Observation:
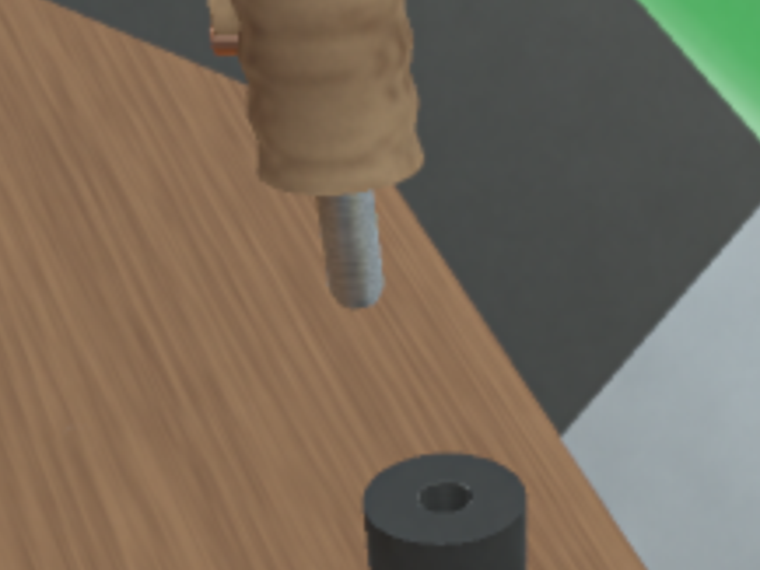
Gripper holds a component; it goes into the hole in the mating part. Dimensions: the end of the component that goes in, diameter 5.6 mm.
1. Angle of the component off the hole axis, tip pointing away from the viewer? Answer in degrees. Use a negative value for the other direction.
0
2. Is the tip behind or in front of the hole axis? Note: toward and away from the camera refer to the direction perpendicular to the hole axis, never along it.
behind
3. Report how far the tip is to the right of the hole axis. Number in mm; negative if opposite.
-8
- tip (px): (357, 299)
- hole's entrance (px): (444, 496)
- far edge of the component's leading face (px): (357, 290)
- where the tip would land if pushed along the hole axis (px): (373, 471)
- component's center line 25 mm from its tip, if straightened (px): (333, 38)
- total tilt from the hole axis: 2°
